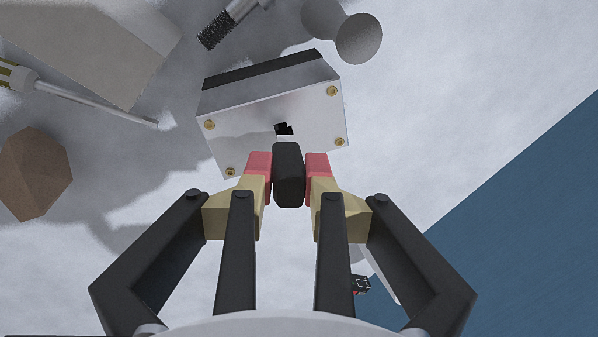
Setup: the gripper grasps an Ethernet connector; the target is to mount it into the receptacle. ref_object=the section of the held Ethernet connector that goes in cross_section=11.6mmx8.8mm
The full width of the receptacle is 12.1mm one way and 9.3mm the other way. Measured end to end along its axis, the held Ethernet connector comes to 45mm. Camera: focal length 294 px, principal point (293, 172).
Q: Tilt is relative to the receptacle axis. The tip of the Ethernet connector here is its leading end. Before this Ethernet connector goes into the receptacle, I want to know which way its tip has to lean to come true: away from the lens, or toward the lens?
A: Toward the lens

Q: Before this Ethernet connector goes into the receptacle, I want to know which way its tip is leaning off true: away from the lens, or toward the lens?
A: Away from the lens

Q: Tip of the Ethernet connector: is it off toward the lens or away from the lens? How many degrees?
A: Away from the lens, 7.1°

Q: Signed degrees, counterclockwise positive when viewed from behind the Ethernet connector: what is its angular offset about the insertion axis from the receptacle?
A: -15.1

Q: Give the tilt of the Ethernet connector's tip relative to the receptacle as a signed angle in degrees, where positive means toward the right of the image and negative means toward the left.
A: +2.4°

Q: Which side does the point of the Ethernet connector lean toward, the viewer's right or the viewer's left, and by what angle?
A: The viewer's right, 2.4°

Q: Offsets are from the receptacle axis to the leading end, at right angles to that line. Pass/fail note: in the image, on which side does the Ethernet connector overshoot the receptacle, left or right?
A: Left
